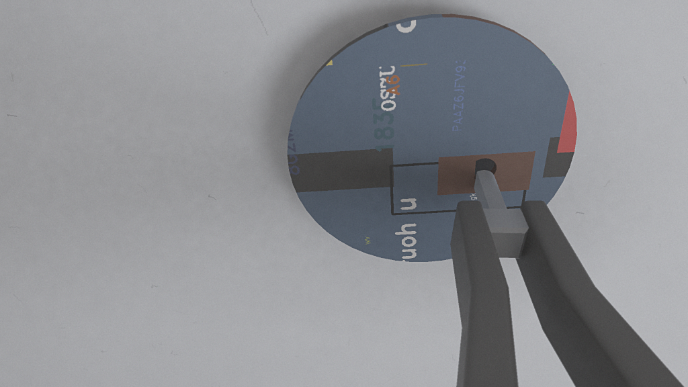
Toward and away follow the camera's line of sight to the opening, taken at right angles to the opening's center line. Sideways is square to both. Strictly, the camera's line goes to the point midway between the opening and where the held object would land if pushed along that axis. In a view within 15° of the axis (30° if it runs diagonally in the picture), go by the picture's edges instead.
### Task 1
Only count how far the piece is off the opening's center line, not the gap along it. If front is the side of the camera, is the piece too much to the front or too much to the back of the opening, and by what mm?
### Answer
Too much to the back, 3.5 mm.
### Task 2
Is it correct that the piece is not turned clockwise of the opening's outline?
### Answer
No
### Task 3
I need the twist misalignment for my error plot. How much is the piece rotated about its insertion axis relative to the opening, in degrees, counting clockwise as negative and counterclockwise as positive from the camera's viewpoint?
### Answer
-5°
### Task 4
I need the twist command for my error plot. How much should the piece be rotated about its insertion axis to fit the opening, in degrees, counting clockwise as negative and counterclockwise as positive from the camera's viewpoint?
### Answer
5°
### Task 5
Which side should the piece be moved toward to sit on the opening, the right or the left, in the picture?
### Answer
right
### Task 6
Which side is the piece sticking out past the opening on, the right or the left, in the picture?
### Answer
left
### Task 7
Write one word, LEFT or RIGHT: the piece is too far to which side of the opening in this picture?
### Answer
LEFT
